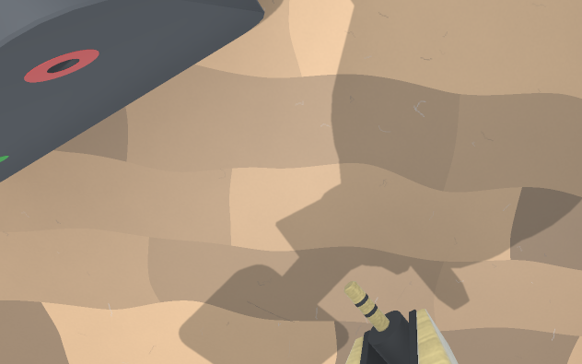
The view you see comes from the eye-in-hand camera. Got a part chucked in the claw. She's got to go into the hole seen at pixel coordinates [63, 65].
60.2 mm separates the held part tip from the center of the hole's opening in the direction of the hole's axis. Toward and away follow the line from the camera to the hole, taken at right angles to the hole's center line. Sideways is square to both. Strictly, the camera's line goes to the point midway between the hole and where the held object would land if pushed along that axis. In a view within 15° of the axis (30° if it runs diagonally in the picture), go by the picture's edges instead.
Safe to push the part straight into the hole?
No. Swing the part's tail end 4° to the left and 6° further from the camera, pivoting on its tip. Move the part 15.1 mm to the left and 9.4 mm nearer to the camera. Then push it straight in.
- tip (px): (348, 285)
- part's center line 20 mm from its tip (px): (399, 343)
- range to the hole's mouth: 7.7 cm
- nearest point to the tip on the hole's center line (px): (301, 352)
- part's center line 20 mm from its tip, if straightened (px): (391, 345)
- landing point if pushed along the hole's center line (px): (171, 37)
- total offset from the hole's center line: 17.8 mm
